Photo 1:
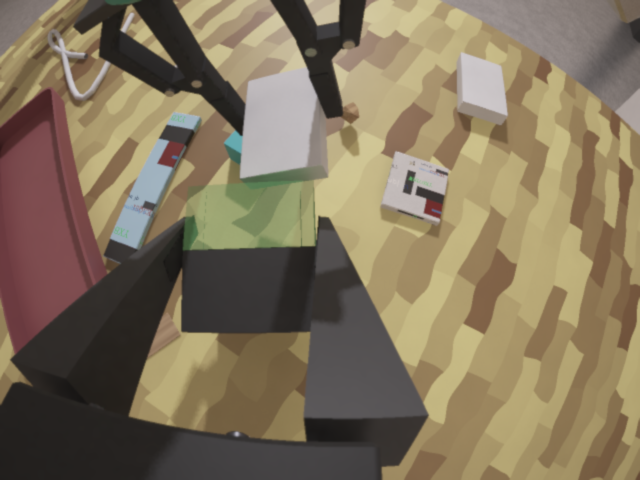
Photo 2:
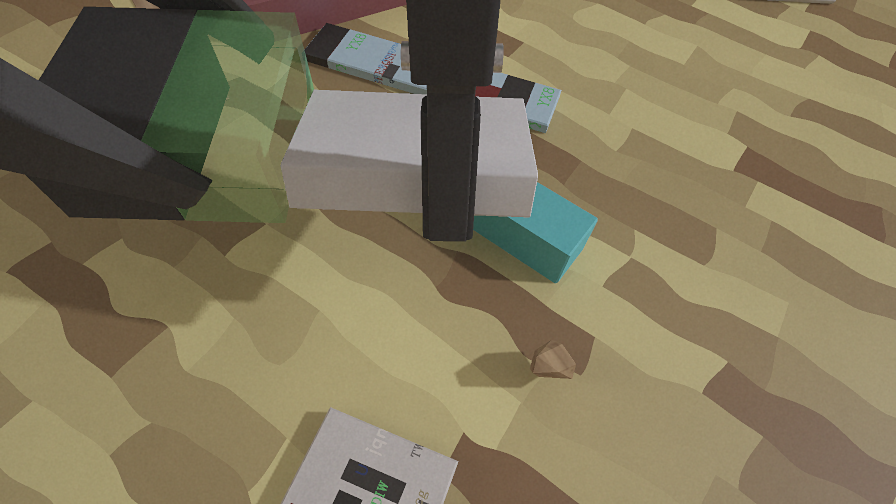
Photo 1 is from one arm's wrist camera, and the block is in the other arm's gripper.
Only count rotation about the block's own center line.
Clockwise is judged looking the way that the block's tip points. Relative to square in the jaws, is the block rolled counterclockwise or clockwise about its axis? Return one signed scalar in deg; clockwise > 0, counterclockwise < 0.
0
